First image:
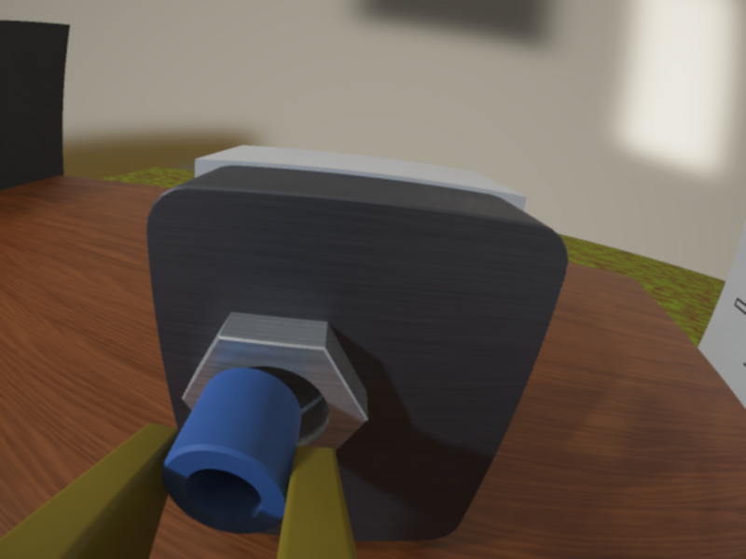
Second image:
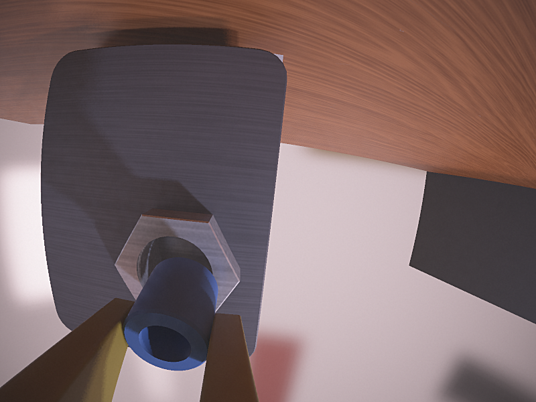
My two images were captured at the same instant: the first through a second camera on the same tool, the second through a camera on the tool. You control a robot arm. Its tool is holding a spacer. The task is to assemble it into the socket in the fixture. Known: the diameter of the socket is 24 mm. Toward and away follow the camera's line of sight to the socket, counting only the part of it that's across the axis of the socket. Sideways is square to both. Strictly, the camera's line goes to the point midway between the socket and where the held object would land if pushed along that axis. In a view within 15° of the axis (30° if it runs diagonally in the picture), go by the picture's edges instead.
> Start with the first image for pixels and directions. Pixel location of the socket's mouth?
[271, 412]
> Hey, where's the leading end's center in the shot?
[250, 412]
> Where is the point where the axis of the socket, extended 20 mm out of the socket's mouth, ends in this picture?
[255, 489]
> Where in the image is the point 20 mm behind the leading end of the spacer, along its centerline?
[227, 483]
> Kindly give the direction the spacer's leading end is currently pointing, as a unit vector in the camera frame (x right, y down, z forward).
[-0.08, -0.28, 0.96]
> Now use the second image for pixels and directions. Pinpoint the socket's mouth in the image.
[173, 274]
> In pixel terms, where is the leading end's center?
[183, 287]
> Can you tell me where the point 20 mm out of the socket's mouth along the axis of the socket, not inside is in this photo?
[153, 309]
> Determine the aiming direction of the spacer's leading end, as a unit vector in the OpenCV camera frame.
[-0.08, -0.28, 0.96]
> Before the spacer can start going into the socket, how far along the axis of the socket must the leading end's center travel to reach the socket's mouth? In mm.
3.1 mm
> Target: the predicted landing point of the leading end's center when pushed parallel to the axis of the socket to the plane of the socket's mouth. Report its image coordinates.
[185, 283]
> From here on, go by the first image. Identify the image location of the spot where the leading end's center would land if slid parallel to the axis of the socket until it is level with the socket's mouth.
[253, 402]
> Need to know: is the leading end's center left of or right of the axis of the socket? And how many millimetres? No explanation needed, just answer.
Left, 4.2 mm
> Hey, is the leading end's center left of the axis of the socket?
Yes
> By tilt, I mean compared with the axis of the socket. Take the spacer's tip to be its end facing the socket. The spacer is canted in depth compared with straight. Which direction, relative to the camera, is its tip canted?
Away from the camera
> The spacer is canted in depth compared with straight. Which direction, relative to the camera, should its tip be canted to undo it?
Toward the camera
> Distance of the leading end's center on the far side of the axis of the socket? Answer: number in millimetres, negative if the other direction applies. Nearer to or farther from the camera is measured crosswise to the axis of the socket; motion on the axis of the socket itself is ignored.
-1.5
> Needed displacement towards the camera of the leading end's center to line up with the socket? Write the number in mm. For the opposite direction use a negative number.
-1.5
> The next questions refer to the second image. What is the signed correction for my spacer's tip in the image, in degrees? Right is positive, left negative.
3°
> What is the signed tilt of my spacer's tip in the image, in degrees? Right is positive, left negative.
-3°
